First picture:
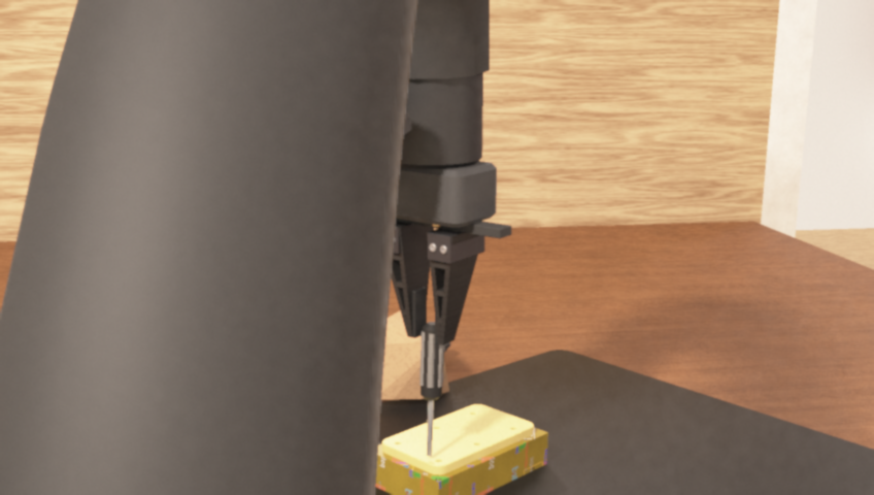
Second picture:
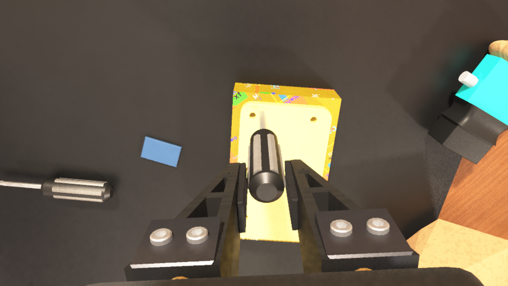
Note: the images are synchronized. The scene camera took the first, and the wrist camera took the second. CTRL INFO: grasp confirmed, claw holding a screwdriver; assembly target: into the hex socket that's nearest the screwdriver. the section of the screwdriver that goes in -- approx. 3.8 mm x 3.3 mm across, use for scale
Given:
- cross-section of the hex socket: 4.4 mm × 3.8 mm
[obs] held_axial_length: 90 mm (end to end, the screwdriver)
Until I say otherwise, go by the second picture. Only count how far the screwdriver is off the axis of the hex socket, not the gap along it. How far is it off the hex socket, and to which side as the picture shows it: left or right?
6.0 mm to the right
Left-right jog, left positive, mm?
6.0 mm
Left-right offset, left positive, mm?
-6.0 mm
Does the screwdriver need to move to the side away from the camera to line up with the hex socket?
Yes
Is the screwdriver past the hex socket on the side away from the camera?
No
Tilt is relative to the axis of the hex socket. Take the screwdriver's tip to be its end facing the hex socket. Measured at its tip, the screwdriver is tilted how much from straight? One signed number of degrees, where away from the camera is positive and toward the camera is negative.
-2°
